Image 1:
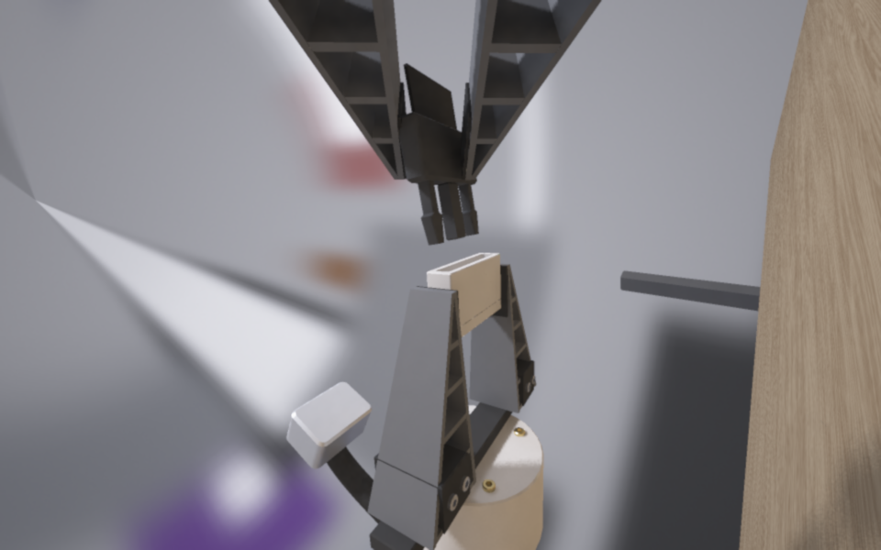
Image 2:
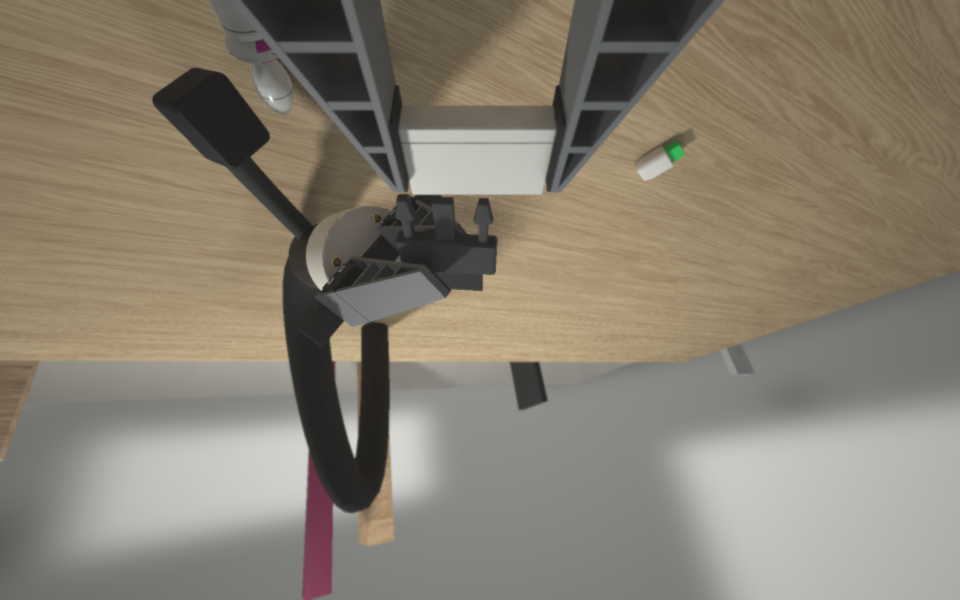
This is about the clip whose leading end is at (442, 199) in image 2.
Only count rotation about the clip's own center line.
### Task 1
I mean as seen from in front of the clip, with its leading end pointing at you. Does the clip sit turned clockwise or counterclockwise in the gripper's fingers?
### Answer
Counterclockwise
